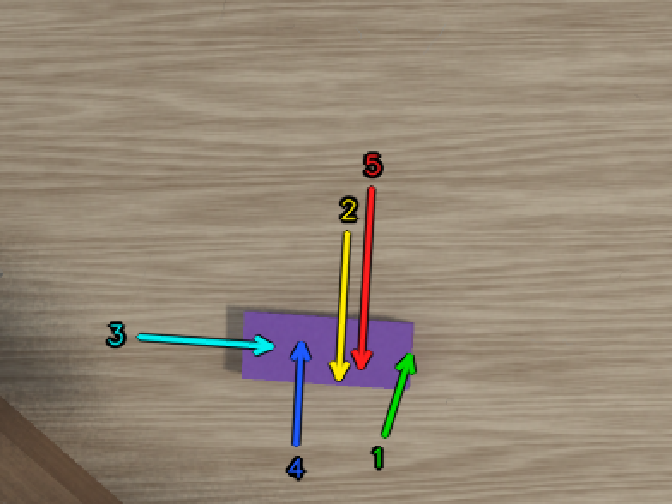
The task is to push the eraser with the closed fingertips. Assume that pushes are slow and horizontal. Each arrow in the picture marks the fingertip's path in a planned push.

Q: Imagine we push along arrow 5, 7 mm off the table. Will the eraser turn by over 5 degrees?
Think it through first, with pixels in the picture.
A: The push goes from (371, 189) to (360, 366).
In the picture, it goes mostly down.
The center of mass is at (329, 350).
The push's line passes right of the center of mass.
Pushing down, right of the center of mass, turns it clockwise.
Answer: Yes
